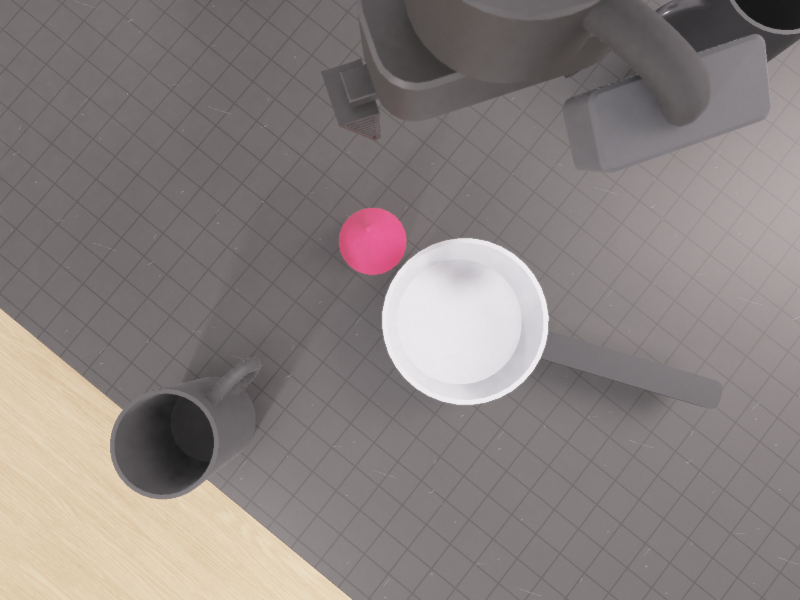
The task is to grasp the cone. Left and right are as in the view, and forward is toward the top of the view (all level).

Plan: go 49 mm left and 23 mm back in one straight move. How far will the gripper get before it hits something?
All the way
